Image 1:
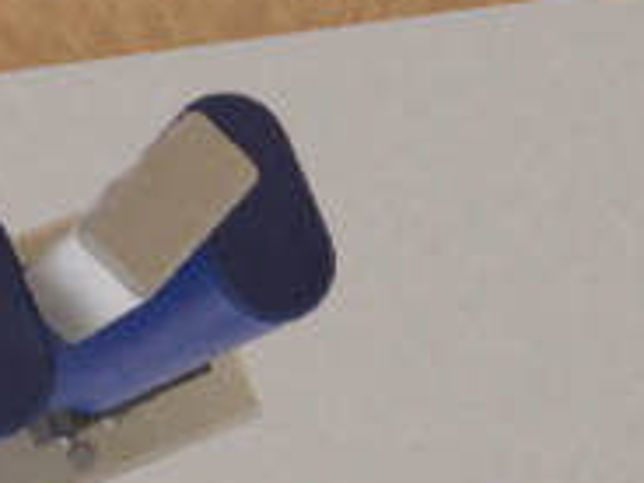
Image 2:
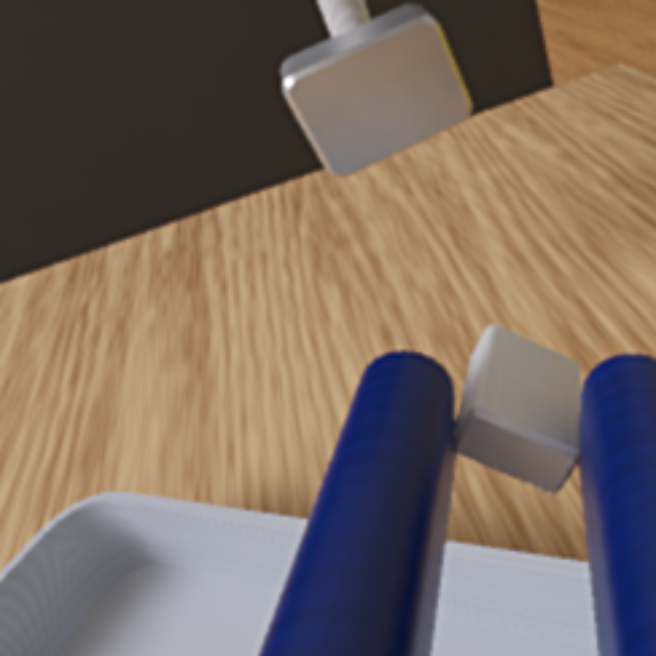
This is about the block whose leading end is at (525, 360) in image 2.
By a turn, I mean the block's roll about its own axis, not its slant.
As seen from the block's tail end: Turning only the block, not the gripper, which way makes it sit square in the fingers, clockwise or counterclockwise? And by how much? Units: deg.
counterclockwise, 25 deg
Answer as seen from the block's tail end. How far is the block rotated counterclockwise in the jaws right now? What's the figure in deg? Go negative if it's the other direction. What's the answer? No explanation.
-25
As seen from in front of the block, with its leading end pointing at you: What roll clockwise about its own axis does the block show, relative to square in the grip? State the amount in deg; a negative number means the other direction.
-25
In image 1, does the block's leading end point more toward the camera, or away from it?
toward
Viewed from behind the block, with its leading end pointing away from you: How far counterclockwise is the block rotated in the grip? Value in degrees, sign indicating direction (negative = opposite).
-25
